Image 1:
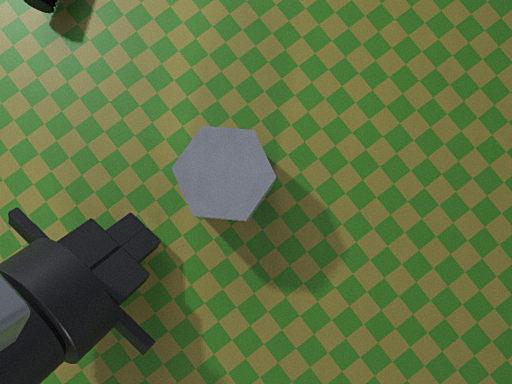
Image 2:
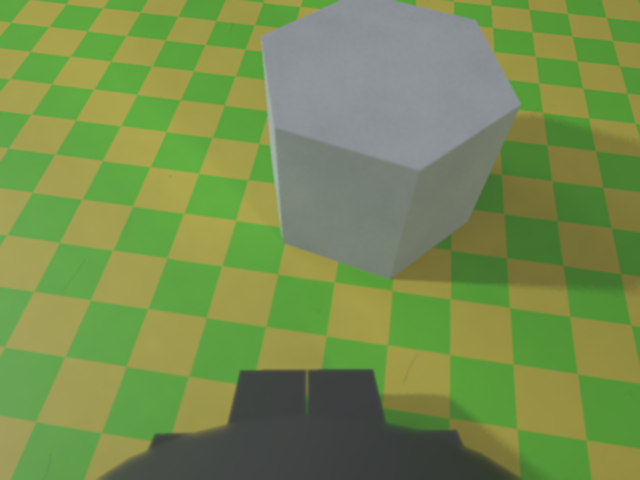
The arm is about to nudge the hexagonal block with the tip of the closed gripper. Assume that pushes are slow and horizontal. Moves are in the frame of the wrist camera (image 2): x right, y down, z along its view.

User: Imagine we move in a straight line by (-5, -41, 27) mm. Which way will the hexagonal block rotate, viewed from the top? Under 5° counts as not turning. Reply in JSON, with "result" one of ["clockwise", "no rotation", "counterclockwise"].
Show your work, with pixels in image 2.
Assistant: The push goes from (306, 384) to (291, 200).
In image 2, it goes mostly up.
The center of mass is at (374, 137). Projected to the push's height, it's at (369, 170).
The push's line passes left of the center of mass.
Pushing up, left of the center of mass, turns it clockwise.
Answer: {"result": "clockwise"}
